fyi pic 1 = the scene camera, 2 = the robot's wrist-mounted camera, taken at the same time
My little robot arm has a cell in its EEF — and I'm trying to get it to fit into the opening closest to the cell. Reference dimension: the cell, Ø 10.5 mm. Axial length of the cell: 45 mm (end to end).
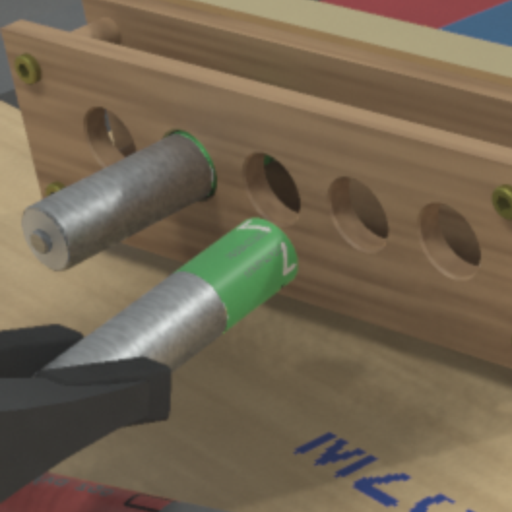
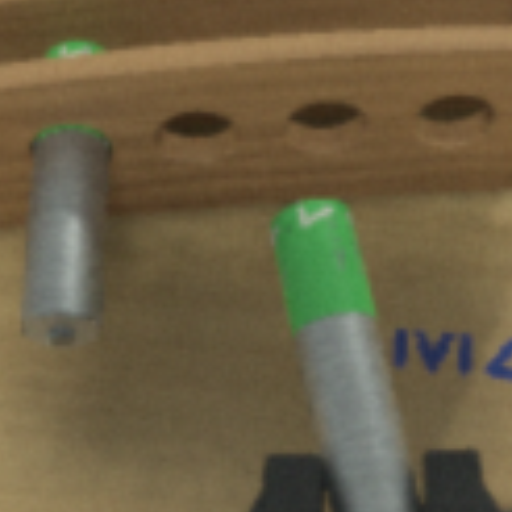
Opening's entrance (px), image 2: (326, 128)

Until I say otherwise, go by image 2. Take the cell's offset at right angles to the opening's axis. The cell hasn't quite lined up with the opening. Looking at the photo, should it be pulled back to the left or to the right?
It should be pulled back to the right.

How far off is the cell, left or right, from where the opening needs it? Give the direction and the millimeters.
3.1 mm left
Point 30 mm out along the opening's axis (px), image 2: (343, 325)
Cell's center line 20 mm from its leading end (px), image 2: (342, 359)

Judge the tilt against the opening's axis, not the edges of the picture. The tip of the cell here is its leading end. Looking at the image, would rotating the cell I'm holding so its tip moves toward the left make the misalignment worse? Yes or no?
Yes

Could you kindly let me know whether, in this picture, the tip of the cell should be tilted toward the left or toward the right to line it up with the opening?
The tip should be tilted toward the right.
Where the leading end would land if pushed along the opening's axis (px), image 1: (341, 209)
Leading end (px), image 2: (309, 218)
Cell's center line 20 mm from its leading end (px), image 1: (178, 318)

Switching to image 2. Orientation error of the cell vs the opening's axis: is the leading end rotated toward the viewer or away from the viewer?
Toward

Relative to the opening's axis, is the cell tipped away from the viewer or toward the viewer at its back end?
Away
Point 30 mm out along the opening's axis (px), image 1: (204, 302)
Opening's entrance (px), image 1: (357, 215)
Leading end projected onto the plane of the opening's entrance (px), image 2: (303, 128)
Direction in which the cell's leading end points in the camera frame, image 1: [0.45, -0.52, 0.73]
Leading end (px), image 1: (269, 250)

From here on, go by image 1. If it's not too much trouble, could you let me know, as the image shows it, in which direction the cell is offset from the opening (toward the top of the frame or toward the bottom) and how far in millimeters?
Toward the top of the frame, 1.8 mm
